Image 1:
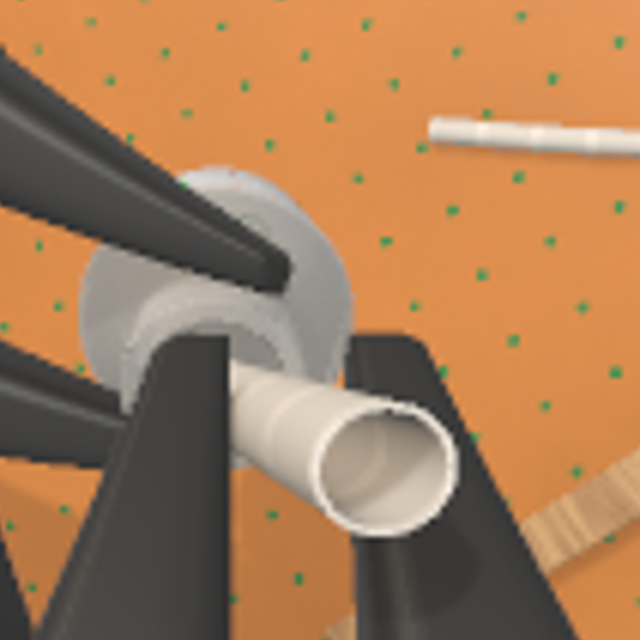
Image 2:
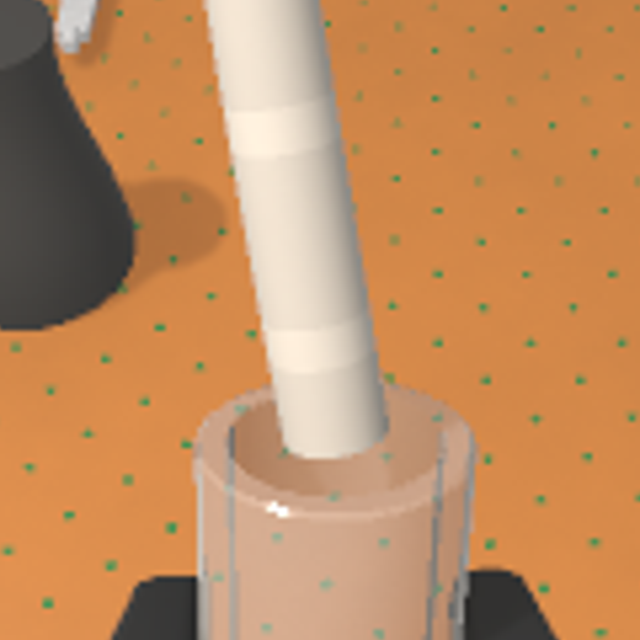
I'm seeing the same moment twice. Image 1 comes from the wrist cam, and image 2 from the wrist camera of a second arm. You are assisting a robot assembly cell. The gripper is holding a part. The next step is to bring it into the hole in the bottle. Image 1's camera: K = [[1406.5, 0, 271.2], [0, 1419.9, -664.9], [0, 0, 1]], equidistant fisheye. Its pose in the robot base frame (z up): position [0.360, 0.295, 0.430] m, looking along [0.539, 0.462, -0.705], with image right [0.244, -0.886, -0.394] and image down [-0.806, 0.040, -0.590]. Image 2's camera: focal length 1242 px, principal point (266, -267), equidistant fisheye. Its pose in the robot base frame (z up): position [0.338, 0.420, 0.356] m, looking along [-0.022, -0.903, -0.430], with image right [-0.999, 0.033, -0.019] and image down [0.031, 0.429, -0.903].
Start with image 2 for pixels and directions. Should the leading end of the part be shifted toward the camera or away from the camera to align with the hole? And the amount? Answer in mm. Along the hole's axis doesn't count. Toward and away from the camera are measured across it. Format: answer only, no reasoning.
Away, 1.7 mm
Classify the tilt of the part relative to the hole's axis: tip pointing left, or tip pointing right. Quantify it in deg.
Right, 10°
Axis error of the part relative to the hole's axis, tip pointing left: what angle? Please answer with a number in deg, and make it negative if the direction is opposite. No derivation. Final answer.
-10
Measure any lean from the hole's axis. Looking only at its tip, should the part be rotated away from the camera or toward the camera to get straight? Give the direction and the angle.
Away from the camera, 4°
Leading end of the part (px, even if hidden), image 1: (200, 385)
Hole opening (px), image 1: (214, 387)
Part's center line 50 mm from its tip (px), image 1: (266, 417)
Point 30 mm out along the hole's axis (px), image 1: (213, 442)
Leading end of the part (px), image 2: (336, 433)
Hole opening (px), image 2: (336, 439)
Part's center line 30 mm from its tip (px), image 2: (273, 64)
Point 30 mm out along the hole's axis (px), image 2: (342, 80)
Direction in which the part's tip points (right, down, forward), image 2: [0.16, 0.98, -0.10]
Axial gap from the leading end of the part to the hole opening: 1.5 mm
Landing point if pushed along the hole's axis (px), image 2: (336, 450)
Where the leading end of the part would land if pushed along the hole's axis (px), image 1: (200, 383)
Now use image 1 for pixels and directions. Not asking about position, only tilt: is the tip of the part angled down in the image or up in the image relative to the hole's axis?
Down
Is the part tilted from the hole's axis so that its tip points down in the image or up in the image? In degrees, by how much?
Down, 8°
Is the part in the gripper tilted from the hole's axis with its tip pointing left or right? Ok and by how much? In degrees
Left, 7°
